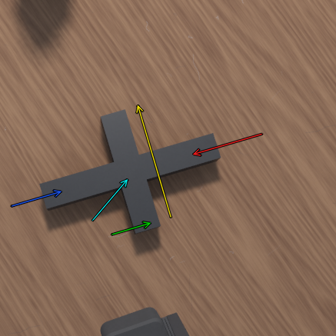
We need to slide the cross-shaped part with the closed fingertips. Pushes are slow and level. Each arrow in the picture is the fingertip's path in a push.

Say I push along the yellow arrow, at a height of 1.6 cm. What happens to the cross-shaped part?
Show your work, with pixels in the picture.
The push goes from (170, 217) to (137, 105).
In the picture, it goes mostly up.
The center of mass is at (129, 172).
The push's line passes right of the center of mass.
Pushing up, right of the center of mass, turns it counterclockwise.
Answer: It slides, and turns counterclockwise by about 45° (seen from above).
